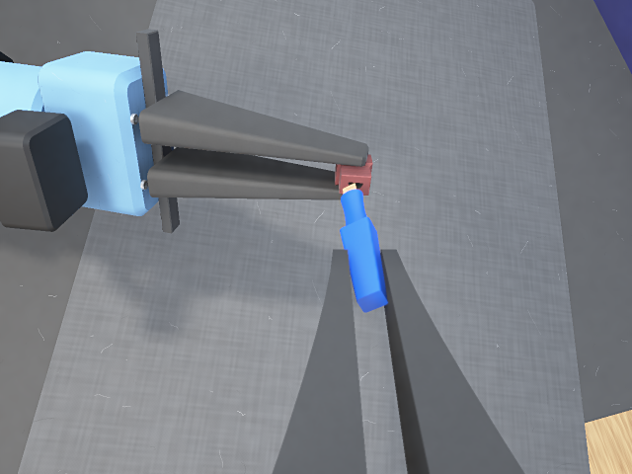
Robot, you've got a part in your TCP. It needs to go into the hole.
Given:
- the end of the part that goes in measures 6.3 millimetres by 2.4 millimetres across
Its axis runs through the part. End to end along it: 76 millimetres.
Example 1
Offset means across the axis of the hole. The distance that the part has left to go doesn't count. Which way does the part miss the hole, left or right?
left

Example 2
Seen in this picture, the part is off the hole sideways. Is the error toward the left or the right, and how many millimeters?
Toward the left, 3 mm

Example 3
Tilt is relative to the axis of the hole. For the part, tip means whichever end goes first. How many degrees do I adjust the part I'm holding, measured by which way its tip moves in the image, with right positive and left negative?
2.0°

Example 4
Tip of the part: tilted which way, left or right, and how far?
2.0° to the left

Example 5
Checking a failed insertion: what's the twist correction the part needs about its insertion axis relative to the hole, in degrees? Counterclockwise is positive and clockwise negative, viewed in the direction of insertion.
-32.2°

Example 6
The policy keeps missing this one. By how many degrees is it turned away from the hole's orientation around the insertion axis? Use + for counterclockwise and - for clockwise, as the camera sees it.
32.2°
